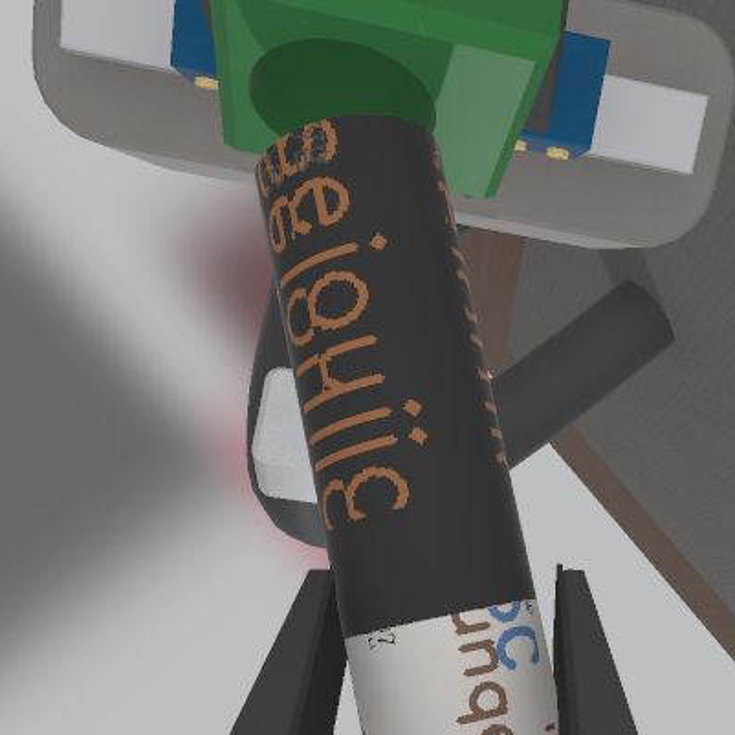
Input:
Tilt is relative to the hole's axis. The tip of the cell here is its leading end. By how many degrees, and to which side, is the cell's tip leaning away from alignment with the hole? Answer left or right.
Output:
17 degrees, left
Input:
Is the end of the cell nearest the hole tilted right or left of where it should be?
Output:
left
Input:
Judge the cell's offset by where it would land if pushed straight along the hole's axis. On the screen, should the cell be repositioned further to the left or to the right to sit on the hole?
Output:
It should be repositioned further to the left.
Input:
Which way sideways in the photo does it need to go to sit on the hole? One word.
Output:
left
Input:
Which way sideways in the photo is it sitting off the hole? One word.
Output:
right
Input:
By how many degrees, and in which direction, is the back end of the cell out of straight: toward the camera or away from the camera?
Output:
3°, away from the camera
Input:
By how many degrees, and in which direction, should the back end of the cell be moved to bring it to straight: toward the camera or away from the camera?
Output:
3°, toward the camera
